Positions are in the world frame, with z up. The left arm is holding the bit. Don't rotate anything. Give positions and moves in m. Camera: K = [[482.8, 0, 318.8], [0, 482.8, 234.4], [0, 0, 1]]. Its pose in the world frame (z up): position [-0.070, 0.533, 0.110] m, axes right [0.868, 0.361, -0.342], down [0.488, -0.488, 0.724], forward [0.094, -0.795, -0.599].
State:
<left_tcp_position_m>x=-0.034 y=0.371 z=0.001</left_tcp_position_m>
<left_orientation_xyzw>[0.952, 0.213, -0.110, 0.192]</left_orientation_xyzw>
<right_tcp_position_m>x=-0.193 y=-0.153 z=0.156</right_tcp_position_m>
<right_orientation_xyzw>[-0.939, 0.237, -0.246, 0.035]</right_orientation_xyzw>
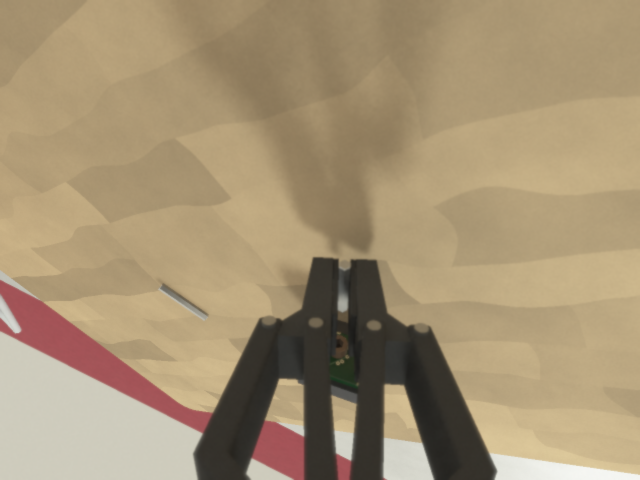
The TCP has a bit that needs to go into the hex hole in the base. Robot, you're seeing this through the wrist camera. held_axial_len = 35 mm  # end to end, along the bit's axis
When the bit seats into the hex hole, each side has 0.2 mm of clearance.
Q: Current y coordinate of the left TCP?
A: 0.371
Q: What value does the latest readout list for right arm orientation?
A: [-0.939, 0.237, -0.246, 0.035]
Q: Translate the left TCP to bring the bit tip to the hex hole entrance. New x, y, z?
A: x=-0.023 y=0.344 z=0.003
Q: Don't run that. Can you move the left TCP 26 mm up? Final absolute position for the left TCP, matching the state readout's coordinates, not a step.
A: x=-0.034 y=0.371 z=0.027
